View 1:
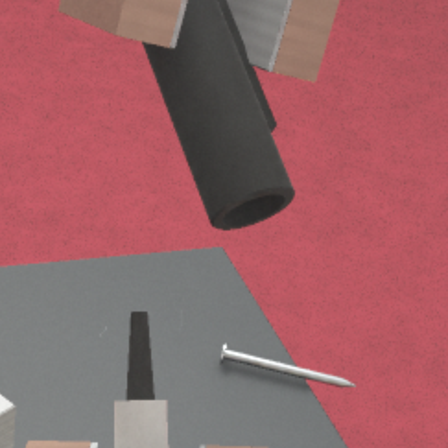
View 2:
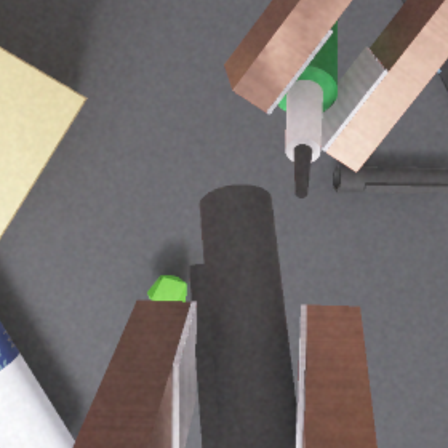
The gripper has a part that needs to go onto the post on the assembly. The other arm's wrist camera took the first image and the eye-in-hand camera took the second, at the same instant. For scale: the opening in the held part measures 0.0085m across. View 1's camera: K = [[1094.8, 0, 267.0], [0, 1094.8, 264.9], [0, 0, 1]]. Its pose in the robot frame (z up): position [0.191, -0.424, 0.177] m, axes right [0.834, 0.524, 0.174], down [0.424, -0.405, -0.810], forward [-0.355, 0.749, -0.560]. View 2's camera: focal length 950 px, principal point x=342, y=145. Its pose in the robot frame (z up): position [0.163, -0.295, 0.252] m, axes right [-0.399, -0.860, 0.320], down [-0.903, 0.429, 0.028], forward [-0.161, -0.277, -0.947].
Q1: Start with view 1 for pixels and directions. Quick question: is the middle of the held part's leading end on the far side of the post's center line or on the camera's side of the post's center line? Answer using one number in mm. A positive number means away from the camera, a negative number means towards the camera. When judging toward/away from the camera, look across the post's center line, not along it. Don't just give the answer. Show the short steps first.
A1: View 1: leading end at x=253, y=210, post at x=139, y=312
View 2: leading end at x=235, y=200, post at x=301, y=194
Let g be the gap along the axis, d the offset away from view 1's camera, and s the offset to the right in view 1
s ≈ 14.7 mm
In view 1 it looks 12.6 mm out along the axis: 1.0 g - 0.1 d + 0.01 s = 12.6
In view 2 it looks 1.3 mm out along the axis: 0.71 g + 0.56 d - 0.42 s = 1.3
Solving: g = 12.2 mm, d = -2.2 mm
=> -2.2
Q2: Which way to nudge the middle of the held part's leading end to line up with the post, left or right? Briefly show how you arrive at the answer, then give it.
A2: Leading end at x=253, y=210, post at x=139, y=312
Gap along the axis ≈ 12.3 mm
Pushed straight on, it lands at x=256, y=307
Its miss has a component of 117.5 px right
Scale that way ≈ 7.97 px/mm
Offset = 117.5 / 7.97 = 14.7 mm
=> Left
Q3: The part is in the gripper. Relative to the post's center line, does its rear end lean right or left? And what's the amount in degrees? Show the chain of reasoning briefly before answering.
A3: Leading end at x=253, y=210
20 mm back along its center line: x=201, y=76
If it were straight, that would be at x=249, y=58
The difference has a component of 47.7 px left
At about 7.67 px/mm, that's 47.7 / 7.67 = 6.2 mm
Its rear end leans asin(6.2 / 20) = 18° that way, so its leading end points right
=> 18° left
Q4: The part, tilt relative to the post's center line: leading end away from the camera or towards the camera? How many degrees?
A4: 10° towards
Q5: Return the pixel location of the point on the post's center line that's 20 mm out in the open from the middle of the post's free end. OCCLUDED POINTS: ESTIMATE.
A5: x=136, y=157
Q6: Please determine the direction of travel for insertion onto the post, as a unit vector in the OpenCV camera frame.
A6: [0.03, 0.99, -0.14]
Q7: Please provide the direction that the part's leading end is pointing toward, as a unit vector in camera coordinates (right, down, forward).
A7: [0.35, 0.90, -0.27]
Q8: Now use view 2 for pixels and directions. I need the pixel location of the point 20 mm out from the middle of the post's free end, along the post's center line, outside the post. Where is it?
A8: x=298, y=283
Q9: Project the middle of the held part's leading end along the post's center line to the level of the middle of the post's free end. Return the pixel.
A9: x=241, y=147
